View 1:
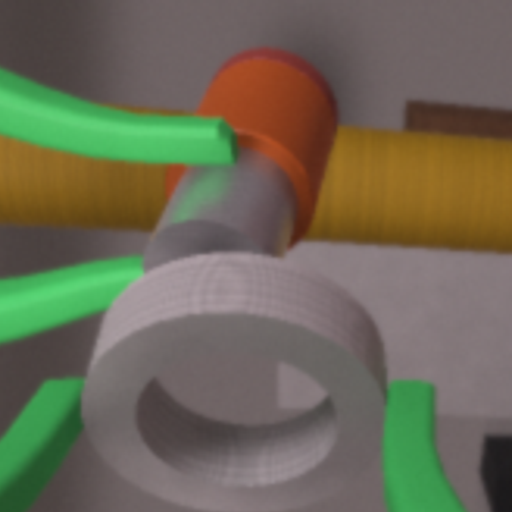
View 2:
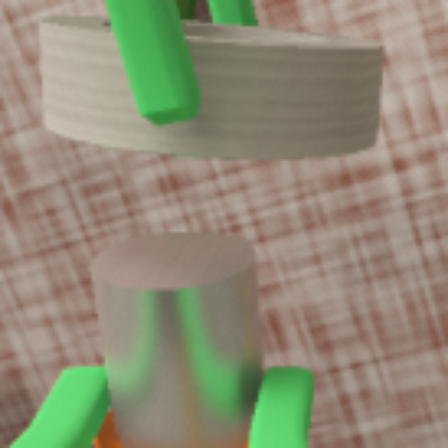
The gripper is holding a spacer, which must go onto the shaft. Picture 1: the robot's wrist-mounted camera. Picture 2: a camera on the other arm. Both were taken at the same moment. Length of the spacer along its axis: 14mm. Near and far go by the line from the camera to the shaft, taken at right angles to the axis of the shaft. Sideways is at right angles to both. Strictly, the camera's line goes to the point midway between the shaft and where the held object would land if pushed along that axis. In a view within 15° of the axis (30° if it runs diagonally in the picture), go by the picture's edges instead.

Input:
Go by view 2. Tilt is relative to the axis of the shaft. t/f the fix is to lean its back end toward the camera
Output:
true
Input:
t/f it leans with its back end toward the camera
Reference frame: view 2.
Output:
false
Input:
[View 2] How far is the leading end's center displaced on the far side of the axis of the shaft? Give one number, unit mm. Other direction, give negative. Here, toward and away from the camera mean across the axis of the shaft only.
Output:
7.6
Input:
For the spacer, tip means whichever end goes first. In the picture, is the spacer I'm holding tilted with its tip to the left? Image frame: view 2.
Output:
Yes
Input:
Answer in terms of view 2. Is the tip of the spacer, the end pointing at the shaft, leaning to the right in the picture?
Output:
No
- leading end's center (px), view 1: [246, 363]
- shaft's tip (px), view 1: [209, 277]
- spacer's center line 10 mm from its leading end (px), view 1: [241, 406]
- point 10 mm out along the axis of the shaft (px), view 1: [196, 310]
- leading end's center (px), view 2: [216, 130]
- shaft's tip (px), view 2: [174, 258]
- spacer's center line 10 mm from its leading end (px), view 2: [217, 60]
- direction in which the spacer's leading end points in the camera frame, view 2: [-0.08, 0.93, 0.35]
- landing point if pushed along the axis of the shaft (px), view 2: [225, 237]
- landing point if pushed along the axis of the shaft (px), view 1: [263, 304]
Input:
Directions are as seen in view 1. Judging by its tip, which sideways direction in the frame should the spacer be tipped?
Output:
Right
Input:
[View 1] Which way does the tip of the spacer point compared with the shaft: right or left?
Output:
Left
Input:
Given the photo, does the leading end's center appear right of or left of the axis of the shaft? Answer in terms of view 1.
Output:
right
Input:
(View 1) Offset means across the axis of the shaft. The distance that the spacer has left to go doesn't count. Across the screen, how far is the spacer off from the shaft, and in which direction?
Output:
10.7 mm to the right
